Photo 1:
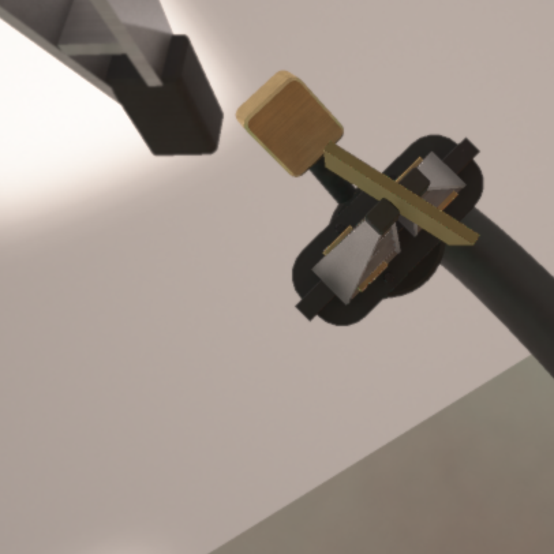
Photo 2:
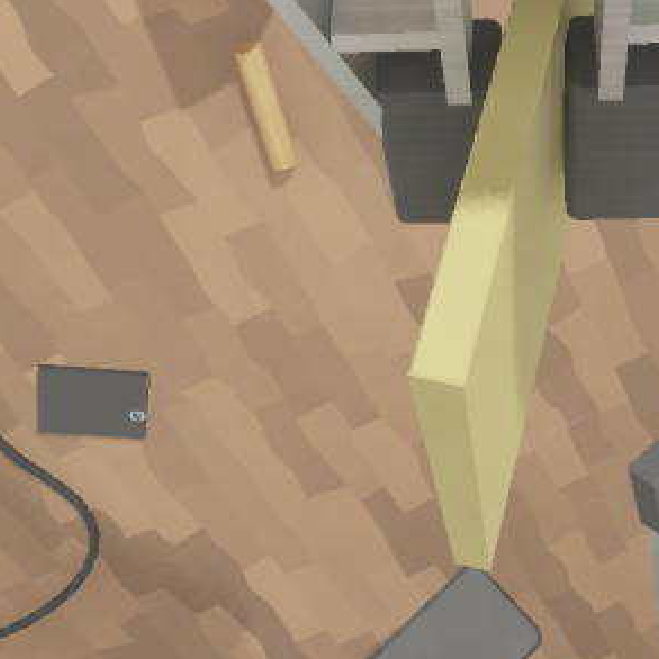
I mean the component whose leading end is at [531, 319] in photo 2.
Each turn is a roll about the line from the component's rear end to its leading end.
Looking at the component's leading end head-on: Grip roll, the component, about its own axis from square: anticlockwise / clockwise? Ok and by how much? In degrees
anticlockwise, 13°

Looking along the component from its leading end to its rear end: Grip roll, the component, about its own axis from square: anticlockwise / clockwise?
anticlockwise

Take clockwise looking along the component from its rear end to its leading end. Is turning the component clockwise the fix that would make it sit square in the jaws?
no

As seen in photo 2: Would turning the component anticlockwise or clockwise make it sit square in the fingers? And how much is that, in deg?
anticlockwise, 13°
